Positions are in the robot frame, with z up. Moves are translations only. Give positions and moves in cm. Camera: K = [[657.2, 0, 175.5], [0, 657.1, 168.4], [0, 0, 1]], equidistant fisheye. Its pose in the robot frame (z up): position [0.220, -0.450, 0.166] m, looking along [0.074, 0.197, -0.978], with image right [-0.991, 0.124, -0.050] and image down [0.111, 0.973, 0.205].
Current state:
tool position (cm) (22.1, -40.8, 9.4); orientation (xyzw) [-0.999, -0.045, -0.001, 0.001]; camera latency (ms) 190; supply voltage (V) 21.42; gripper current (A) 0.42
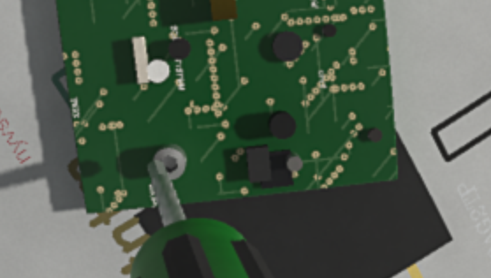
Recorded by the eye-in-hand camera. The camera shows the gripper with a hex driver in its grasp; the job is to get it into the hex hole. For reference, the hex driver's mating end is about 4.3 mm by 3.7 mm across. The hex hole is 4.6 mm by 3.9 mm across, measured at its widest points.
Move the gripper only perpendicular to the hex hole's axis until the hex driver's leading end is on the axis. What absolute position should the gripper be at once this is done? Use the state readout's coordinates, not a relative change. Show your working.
Now at (22.1, -40.8, 9.4)
Move by (-0.3, 0.0, 0.0)
x: 22.1 - 0.3 = 21.8
y: -40.8 + 0.0 = -40.8
z: 9.4 + 0.0 = 9.4
So: (21.8, -40.8, 9.4)

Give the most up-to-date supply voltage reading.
21.42 V

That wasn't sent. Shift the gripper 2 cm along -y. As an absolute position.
(22.1, -42.8, 9.4)
